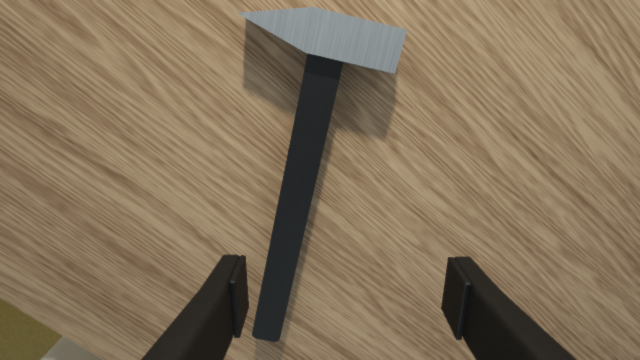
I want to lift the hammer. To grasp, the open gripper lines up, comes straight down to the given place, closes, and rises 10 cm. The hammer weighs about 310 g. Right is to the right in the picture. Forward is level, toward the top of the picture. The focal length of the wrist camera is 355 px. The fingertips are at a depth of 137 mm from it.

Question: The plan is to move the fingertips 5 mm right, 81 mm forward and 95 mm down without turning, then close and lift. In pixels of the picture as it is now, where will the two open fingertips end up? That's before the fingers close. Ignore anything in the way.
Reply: (280, 61) and (413, 61)

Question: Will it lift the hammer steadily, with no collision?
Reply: Yes.

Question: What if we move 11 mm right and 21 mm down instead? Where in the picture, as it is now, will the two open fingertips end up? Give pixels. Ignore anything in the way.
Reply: (280, 253) and (452, 255)

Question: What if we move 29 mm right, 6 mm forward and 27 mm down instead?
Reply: (321, 235) and (489, 236)
